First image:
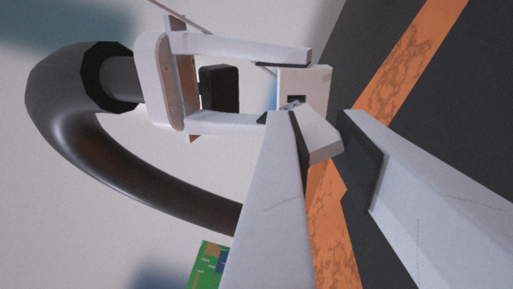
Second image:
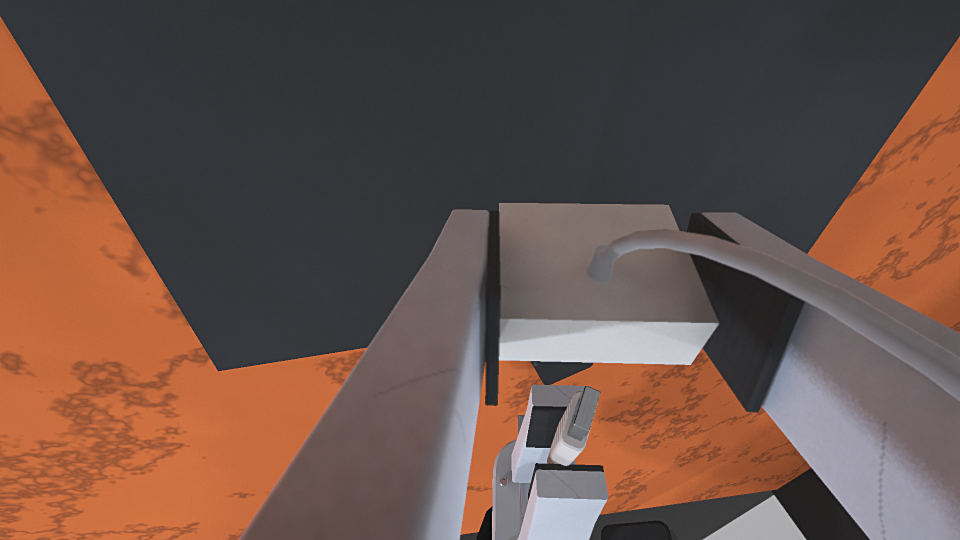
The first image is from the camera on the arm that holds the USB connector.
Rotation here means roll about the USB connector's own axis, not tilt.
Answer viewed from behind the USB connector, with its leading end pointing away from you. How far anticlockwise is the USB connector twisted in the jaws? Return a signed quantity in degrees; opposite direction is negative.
22.0
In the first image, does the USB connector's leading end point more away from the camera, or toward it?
Away
